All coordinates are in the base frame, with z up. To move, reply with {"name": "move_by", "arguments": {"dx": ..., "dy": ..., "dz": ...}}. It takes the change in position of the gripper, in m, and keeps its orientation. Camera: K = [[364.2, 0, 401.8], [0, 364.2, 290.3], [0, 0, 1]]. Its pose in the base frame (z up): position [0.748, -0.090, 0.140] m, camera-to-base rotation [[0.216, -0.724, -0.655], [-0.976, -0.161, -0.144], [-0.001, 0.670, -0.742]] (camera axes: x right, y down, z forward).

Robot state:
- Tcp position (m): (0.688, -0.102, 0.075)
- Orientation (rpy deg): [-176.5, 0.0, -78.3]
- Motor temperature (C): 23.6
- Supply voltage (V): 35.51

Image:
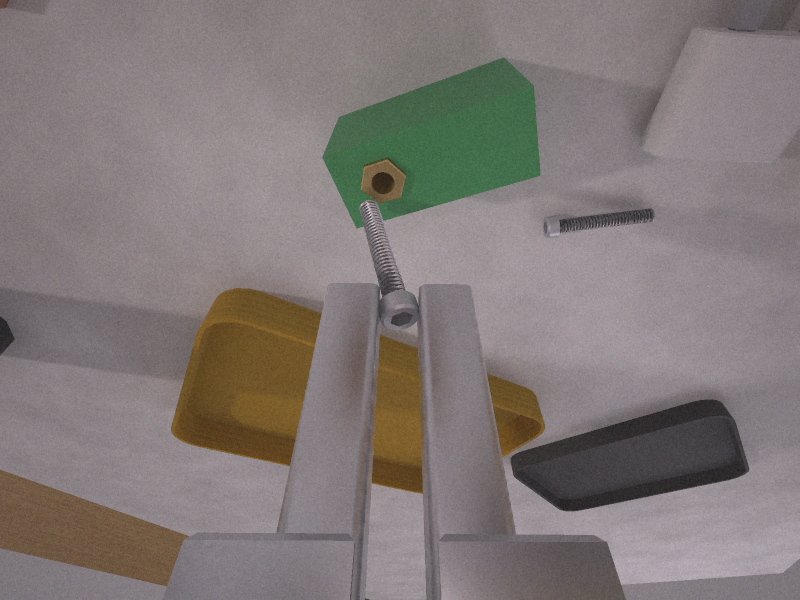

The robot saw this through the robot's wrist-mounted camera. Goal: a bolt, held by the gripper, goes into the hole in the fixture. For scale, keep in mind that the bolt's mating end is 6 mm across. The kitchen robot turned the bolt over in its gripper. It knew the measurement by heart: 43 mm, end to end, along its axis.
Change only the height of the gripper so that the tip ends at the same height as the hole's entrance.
{"name": "move_by", "arguments": {"dx": 0.000, "dy": 0.000, "dz": -0.003}}
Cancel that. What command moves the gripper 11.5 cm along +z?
{"name": "move_by", "arguments": {"dx": 0.000, "dy": 0.000, "dz": 0.115}}
